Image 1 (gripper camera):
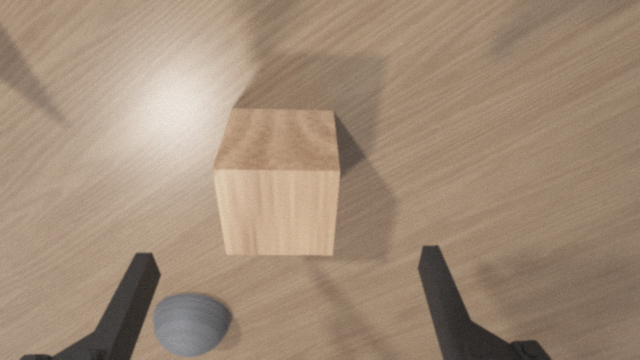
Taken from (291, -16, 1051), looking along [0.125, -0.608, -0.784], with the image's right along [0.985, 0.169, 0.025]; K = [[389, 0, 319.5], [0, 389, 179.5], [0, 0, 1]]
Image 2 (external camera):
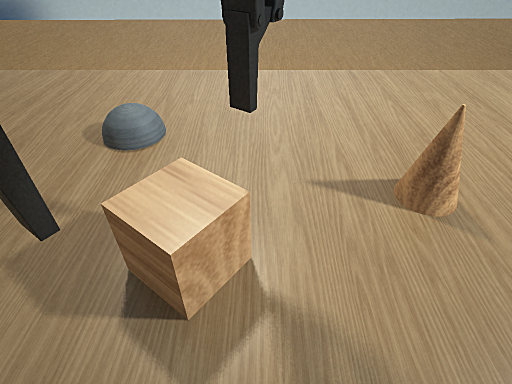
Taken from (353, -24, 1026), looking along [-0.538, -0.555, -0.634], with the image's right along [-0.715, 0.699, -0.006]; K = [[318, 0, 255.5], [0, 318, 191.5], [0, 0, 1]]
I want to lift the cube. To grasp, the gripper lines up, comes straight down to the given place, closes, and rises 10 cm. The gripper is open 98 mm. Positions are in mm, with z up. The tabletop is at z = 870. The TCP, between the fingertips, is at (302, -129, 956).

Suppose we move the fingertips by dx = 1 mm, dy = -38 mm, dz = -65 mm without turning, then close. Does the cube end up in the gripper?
Yes
